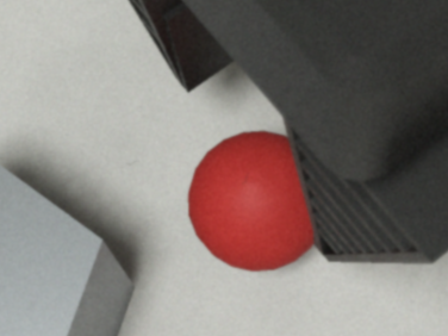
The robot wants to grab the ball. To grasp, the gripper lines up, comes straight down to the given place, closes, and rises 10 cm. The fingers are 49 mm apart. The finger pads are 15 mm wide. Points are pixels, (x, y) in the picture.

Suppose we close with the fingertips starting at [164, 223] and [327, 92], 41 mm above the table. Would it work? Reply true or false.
false
